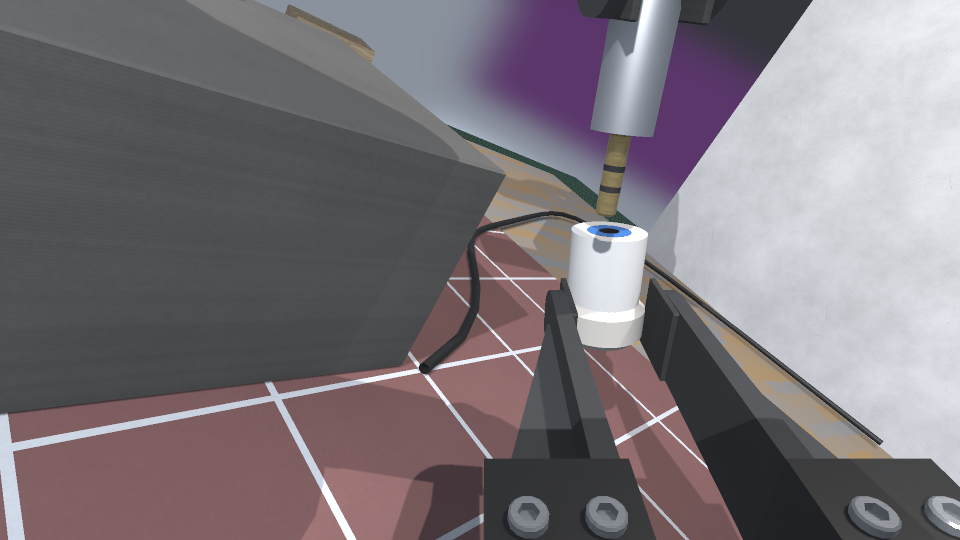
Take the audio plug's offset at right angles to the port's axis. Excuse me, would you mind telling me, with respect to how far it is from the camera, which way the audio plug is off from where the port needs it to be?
Too near the camera
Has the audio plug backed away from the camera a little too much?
No
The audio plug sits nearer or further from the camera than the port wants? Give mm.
Nearer, 16.4 mm.
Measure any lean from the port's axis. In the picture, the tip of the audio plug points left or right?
left
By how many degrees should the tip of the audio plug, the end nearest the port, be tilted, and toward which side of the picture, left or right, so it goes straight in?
5° to the right
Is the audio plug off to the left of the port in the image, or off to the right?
It's off to the left.
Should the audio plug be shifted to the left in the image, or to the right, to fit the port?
It should be shifted to the right.
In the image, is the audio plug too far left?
Yes
